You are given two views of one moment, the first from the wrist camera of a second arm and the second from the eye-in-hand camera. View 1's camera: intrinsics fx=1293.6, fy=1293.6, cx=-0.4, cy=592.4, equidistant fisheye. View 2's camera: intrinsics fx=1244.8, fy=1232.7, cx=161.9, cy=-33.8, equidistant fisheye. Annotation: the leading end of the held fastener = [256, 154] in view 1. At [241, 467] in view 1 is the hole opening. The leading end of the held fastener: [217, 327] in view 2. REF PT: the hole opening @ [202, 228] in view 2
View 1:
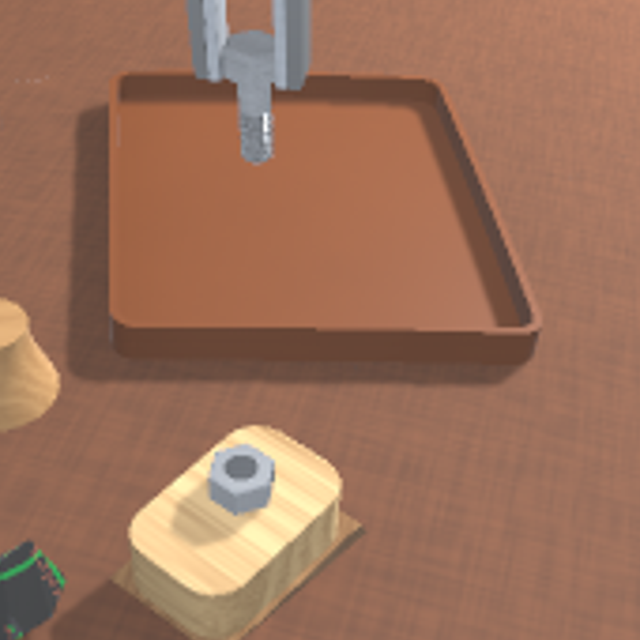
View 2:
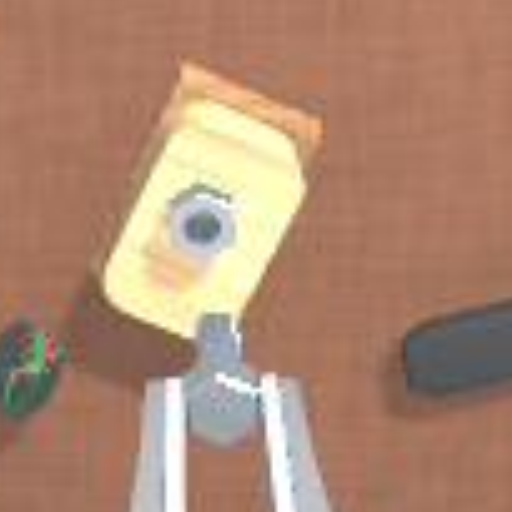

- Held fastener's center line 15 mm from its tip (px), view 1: [254, 84]
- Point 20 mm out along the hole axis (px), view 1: [239, 401]
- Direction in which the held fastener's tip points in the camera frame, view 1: [0.16, 0.59, 0.80]
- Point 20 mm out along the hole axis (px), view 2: [204, 269]
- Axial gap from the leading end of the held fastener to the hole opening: 71 mm
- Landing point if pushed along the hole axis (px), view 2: [206, 161]
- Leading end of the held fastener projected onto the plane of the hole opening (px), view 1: [262, 421]
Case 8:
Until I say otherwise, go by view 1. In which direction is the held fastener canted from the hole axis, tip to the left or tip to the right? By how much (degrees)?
0°
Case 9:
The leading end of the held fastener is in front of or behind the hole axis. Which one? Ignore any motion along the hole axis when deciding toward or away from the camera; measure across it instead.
Behind
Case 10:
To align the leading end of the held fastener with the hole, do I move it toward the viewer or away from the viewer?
Toward
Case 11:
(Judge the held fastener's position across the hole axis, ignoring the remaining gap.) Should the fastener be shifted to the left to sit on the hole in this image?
Yes
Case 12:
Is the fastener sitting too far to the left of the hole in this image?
No
